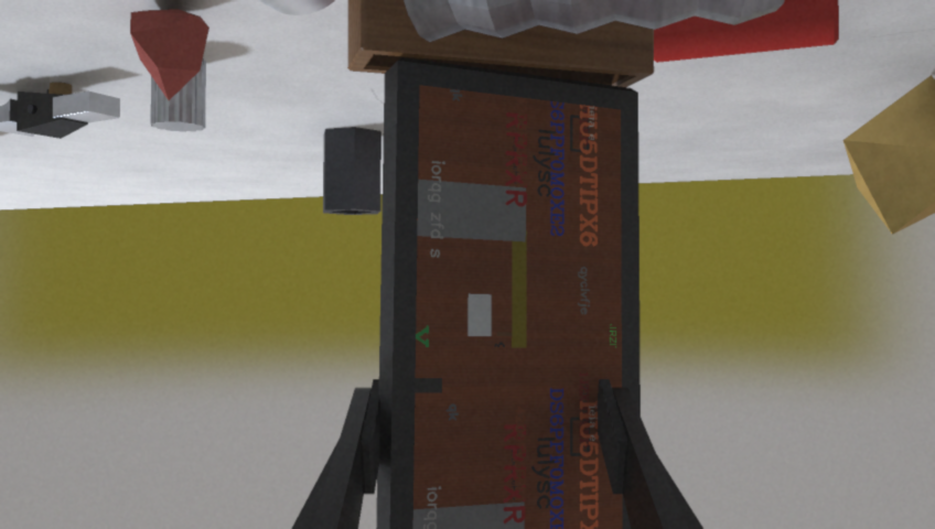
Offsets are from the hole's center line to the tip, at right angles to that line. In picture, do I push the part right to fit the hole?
No
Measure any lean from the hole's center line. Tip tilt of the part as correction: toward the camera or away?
As correction, the tip should be tilted 3° toward the camera.
